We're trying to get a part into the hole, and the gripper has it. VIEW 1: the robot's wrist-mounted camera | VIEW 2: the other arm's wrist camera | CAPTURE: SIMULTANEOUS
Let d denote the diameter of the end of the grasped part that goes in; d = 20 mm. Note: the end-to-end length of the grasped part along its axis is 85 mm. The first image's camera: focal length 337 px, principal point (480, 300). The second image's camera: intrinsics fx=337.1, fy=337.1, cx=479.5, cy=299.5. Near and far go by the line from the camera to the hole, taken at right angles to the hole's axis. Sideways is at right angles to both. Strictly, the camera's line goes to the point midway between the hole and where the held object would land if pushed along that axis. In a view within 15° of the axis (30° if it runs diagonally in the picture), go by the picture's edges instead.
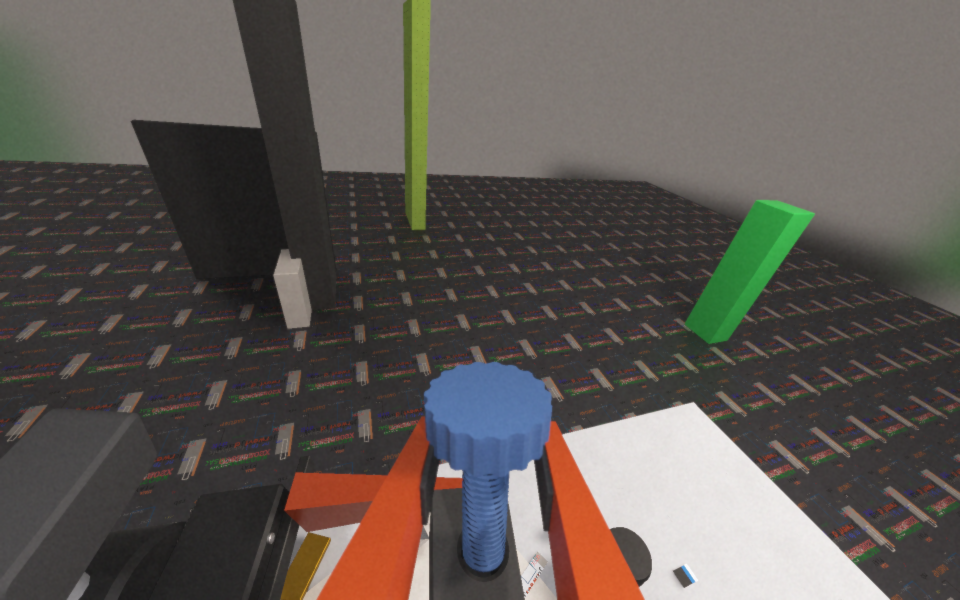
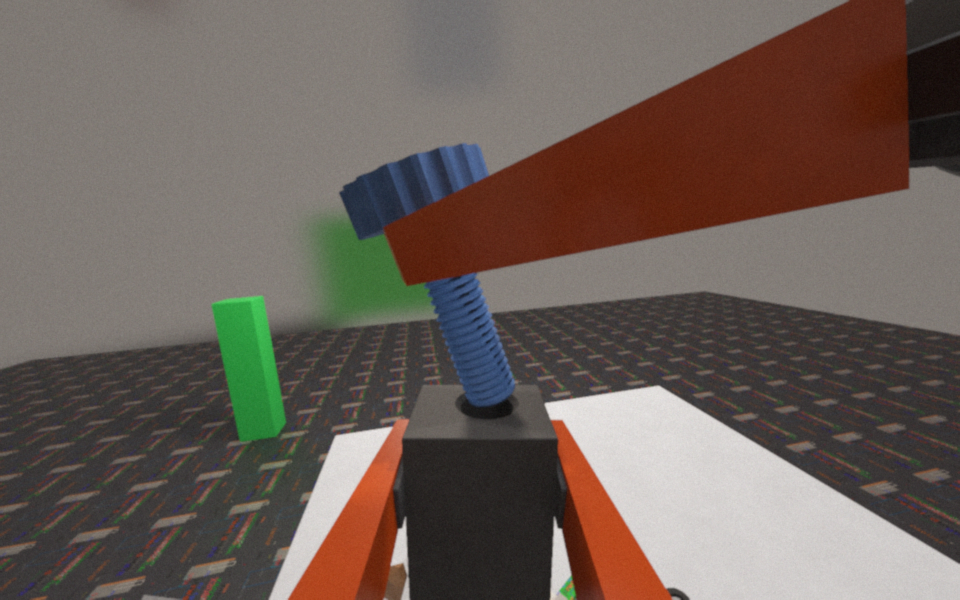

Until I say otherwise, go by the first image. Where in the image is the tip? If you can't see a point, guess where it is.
(483, 550)

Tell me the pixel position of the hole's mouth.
(483, 548)

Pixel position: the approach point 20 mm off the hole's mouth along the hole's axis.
(488, 533)

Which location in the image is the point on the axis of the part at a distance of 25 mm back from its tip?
(484, 510)

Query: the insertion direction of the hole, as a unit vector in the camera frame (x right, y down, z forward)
[-0.11, 0.79, 0.61]

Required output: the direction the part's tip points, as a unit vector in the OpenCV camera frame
[-0.01, 0.94, 0.34]

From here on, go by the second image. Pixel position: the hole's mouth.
(486, 402)

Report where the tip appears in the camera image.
(491, 392)

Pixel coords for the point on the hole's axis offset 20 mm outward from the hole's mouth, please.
(487, 354)

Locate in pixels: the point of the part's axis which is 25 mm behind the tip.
(471, 335)

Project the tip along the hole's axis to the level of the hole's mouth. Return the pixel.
(491, 403)

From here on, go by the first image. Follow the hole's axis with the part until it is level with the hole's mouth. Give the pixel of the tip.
(482, 553)

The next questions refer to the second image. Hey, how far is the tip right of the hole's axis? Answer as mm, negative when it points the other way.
2

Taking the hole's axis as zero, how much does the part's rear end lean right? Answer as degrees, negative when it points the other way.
-18.5

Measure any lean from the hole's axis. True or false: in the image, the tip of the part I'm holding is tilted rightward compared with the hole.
True

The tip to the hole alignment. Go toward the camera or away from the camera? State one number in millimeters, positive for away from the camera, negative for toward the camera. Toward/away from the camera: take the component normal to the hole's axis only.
1

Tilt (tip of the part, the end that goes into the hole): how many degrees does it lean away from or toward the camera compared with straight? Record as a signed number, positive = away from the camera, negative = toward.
4.0°

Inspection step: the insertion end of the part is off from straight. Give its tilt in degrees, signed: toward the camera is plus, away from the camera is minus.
-4.0°

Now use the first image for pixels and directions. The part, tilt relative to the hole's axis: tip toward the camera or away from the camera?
Toward
